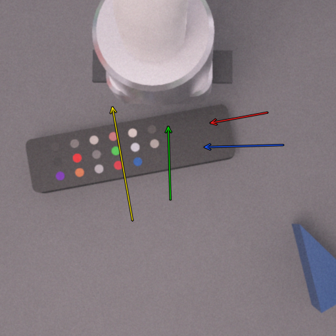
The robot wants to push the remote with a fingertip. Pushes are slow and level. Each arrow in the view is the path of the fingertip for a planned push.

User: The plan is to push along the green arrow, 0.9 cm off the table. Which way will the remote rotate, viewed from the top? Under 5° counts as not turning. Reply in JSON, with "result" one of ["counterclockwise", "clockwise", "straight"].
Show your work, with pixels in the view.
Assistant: The push goes from (170, 199) to (168, 127).
In the view, it goes mostly up.
The center of mass is at (131, 149).
The push's line passes right of the center of mass.
Pushing up, right of the center of mass, turns it counterclockwise.
Answer: {"result": "counterclockwise"}
